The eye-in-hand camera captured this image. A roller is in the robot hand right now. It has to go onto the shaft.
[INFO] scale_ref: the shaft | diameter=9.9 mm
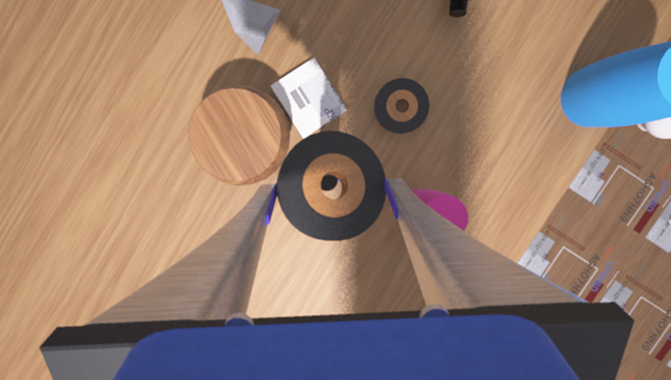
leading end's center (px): [329, 187]
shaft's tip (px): [326, 180]
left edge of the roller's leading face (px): [276, 186]
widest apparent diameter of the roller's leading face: 105 px
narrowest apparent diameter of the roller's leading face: 101 px
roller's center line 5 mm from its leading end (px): [331, 186]
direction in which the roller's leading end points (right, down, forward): [-0.24, 0.13, 0.96]
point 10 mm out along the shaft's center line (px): [326, 181]

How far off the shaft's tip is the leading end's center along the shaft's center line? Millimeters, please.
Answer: Unclear from nearly end-on: roughly 0 to 16 mm. A side view would help.
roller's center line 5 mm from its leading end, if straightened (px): [329, 188]
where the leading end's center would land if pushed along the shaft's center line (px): [329, 186]

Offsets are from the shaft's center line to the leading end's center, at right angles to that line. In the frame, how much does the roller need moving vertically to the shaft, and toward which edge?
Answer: 2.8 mm, toward the top edge

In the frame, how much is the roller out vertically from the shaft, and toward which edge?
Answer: 2.8 mm, toward the bottom edge

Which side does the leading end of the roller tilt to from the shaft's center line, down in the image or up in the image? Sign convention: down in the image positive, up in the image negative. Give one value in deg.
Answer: 11.4

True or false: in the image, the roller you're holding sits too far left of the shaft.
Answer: False

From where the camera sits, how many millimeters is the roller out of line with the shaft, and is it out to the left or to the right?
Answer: 1.0 mm, to the right
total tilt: 17.9°
